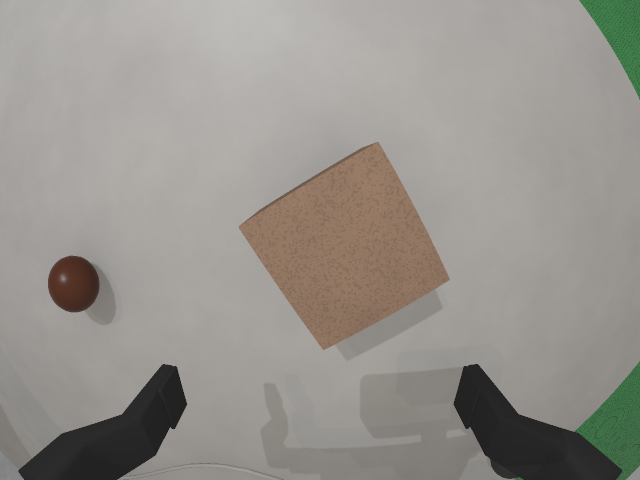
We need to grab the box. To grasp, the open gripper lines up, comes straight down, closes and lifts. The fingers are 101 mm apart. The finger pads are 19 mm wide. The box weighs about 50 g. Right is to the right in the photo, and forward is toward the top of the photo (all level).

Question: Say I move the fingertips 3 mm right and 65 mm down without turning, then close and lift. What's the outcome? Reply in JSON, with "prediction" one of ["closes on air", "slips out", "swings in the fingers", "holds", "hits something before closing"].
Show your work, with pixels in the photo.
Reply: Open fingertips: [231, 311] and [418, 310]
Their height above the table: 18 mm
Way in: clear.
The fingers overlap it by 31 mm from their tips.
They meet a corner or a slope.
That's too steep for friction to hold.
Answer: {"prediction": "slips out"}
